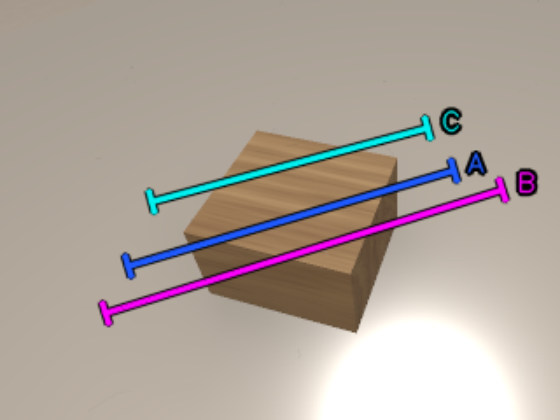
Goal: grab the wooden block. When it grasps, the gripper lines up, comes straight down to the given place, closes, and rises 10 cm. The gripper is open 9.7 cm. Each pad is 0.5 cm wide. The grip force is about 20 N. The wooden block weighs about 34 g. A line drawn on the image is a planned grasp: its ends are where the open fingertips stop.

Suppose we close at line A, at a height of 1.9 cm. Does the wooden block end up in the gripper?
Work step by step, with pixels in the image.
Open fingertips: [128, 266] and [454, 170]
Way in: clear.
The fingers overlap it by 1.0 cm from their tips.
Width at the pads: 6.1 cm
Once gripped, the pads press on it about 25° from head-on.
Weight: about 34 g
Center of mass: [303, 225], 0.1 cm horizontally from the middle of where it's gripped
The pads can hold that.
Answer: Yes.
